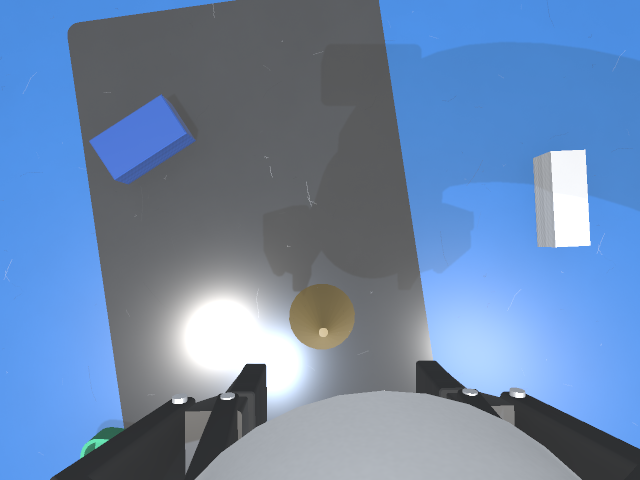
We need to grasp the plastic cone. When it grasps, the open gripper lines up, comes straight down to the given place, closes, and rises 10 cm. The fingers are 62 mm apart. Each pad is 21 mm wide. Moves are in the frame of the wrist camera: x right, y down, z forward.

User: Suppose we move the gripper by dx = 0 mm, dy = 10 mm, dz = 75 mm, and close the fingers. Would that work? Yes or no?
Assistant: No

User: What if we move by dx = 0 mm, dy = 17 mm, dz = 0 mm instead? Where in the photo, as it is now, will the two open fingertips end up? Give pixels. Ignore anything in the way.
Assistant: (266, 432) and (415, 429)

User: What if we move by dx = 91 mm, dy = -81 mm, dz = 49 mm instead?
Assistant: (446, 208) and (559, 206)
